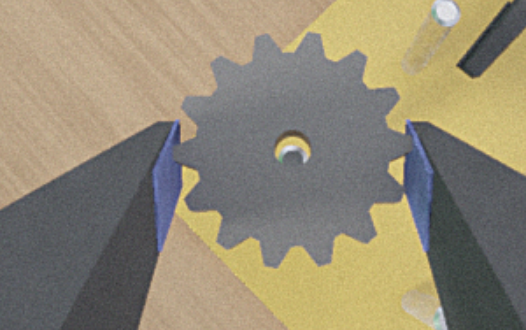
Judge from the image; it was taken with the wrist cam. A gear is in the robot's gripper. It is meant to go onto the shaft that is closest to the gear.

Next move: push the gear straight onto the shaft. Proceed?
Yes. It's lined up and straight, so slide it straight on.

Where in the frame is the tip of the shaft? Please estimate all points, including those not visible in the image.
(292,160)

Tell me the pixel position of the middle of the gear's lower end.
(292,154)

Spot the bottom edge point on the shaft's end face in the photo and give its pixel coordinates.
(292,170)

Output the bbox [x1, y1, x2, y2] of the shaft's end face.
[282, 149, 303, 170]

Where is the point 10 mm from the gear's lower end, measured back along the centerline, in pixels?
(292,149)

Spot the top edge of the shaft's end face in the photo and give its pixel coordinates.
(292,149)

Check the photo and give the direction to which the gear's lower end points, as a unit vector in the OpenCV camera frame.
[0.00, 0.10, 1.00]

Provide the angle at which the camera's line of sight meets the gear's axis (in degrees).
6°

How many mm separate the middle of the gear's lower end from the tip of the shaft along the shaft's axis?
Can't tell exactly from nearly end-on: about 7 to 26 mm. A side view would help.

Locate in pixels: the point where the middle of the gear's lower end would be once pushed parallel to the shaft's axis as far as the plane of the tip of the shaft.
(292,159)
